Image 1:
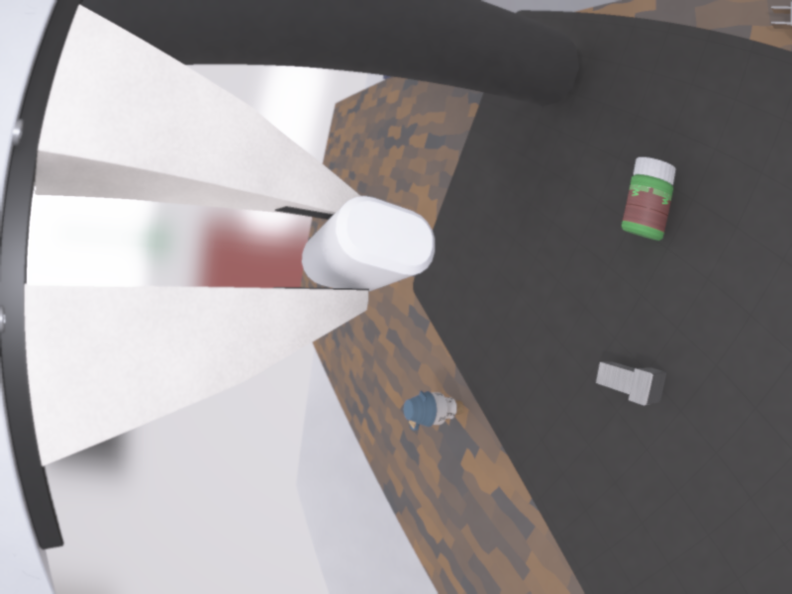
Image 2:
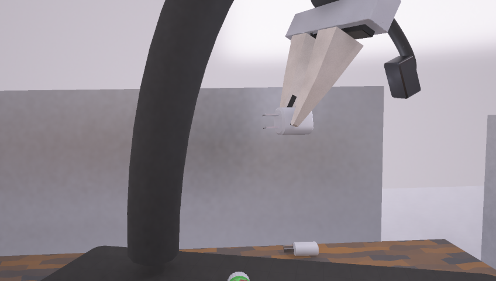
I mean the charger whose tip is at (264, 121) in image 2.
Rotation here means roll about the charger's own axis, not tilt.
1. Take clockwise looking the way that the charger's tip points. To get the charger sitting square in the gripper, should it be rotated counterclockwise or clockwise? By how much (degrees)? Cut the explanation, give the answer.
13.0° counterclockwise
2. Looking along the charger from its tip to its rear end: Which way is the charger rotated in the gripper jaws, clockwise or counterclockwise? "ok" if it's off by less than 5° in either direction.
Counterclockwise
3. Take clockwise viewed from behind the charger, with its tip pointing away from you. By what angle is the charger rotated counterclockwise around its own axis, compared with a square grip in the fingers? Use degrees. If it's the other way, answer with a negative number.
-13.0
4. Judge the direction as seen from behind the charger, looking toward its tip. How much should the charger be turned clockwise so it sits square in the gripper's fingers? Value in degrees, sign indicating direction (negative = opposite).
-13.0
